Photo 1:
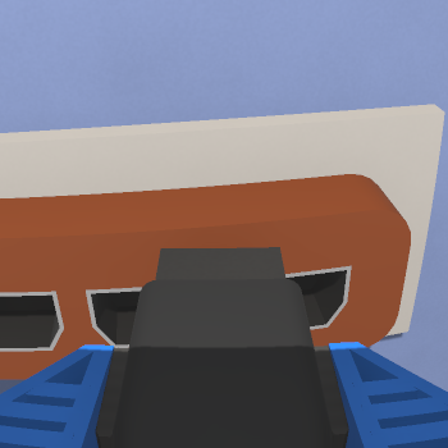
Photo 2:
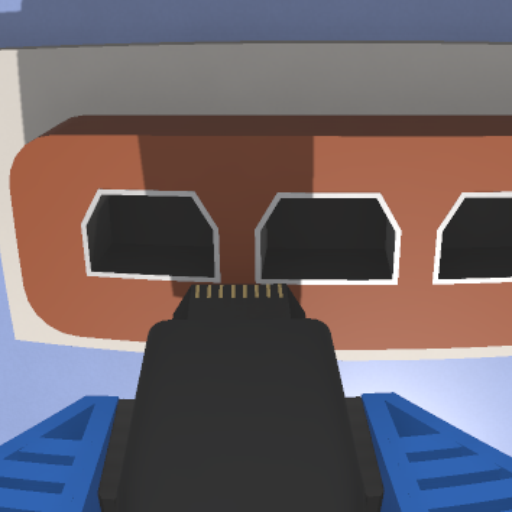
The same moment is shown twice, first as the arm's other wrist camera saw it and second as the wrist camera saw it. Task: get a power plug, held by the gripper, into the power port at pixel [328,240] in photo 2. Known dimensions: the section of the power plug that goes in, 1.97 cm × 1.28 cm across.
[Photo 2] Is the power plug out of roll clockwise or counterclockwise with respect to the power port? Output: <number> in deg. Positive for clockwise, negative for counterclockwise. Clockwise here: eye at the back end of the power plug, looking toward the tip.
+1

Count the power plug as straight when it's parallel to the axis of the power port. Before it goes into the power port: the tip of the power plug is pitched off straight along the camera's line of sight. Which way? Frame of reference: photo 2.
Toward the lens

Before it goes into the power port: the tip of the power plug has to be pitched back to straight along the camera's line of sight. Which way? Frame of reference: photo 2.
Away from the lens

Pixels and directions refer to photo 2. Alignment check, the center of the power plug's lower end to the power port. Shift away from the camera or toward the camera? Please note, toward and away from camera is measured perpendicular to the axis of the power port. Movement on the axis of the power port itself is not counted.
toward

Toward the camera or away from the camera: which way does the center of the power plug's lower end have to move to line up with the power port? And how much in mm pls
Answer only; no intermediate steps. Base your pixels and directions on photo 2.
toward, 13 mm

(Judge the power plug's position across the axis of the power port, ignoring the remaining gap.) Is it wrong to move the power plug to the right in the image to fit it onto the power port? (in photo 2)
No

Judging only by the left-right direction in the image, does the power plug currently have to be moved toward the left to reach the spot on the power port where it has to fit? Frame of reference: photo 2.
No
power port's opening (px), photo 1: [149, 317]
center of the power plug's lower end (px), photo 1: [220, 279]
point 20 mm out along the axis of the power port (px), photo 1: [152, 397]
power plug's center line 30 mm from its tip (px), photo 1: [221, 406]
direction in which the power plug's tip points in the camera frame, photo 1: [0.00, -0.28, 0.96]
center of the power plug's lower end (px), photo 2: [239, 319]
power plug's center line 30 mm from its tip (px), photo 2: [240, 463]
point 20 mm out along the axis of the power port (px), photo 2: [330, 304]
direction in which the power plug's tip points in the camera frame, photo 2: [0.00, -0.28, 0.96]
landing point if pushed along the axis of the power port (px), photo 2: [242, 305]
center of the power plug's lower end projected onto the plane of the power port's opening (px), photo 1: [217, 263]
